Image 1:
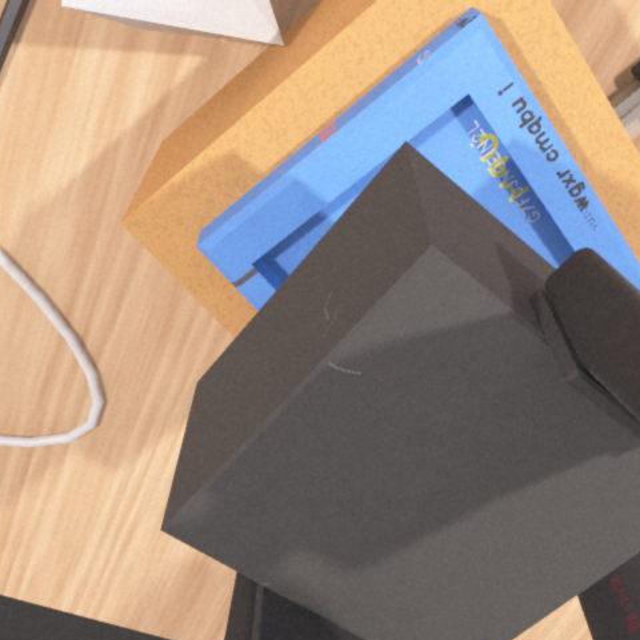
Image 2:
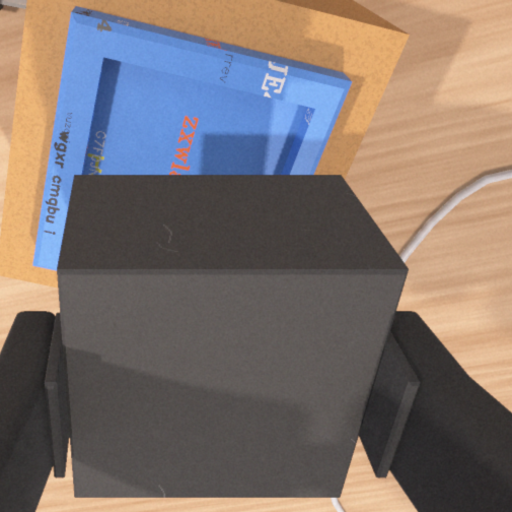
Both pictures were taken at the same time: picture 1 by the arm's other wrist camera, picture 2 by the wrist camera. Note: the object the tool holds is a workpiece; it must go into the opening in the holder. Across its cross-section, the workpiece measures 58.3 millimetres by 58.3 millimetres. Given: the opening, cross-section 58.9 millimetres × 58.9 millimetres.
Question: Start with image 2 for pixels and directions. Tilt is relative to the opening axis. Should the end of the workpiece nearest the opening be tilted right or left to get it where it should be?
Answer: right
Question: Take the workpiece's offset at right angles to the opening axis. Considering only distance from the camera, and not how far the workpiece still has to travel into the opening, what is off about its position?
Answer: It is too far from the camera
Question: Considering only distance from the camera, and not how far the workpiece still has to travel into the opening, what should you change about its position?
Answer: Move it closer to the camera
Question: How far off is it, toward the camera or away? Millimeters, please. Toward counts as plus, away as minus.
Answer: -9.1 mm
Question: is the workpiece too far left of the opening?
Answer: no
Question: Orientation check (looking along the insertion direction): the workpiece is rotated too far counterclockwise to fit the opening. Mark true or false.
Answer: True
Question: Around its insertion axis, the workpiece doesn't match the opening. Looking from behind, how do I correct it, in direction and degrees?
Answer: Clockwise by 12°
